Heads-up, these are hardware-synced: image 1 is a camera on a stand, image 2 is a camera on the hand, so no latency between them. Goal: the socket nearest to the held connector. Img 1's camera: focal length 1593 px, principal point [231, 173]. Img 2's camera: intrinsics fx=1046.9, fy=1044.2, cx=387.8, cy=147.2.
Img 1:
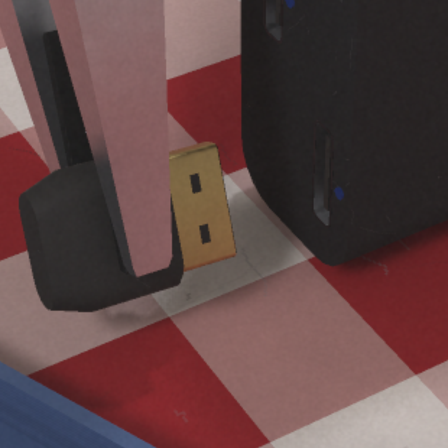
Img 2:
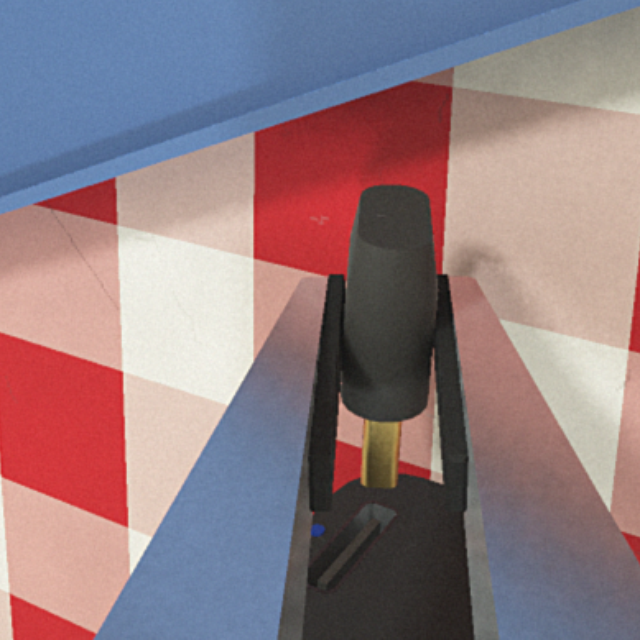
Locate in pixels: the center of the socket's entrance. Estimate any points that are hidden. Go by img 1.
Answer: [322, 175]
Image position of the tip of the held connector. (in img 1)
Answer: [222, 198]
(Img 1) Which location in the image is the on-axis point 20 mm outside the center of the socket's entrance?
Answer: [212, 217]
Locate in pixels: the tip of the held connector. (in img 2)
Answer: [379, 440]
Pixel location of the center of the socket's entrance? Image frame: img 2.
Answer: [350, 544]
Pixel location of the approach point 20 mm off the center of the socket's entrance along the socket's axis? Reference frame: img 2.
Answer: [356, 408]
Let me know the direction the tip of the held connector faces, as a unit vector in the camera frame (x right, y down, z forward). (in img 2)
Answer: [-0.06, 0.93, 0.35]
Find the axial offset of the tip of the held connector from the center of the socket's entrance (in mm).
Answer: 16.4 mm
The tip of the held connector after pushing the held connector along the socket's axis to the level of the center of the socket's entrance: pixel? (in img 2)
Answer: [374, 552]
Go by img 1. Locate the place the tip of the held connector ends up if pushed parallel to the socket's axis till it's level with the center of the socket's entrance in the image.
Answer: [311, 164]
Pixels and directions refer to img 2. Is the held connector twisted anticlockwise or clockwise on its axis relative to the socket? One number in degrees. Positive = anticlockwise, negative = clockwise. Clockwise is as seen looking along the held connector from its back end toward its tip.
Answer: 27
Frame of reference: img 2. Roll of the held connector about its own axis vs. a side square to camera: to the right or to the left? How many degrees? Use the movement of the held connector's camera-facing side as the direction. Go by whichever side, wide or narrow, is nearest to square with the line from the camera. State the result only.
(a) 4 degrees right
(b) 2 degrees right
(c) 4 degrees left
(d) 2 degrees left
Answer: b
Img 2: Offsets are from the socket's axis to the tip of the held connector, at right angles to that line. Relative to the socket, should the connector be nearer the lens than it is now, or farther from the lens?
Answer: Farther
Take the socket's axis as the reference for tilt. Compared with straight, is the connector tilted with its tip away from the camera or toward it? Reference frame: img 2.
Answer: It's tilted with its tip away from the camera.
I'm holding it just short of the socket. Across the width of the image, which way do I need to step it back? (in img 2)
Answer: To the left.
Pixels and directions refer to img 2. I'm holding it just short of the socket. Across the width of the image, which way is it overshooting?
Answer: To the right.
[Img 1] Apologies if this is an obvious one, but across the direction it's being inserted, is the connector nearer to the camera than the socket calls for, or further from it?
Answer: further
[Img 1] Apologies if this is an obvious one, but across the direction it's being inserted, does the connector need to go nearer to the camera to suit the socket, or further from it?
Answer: nearer
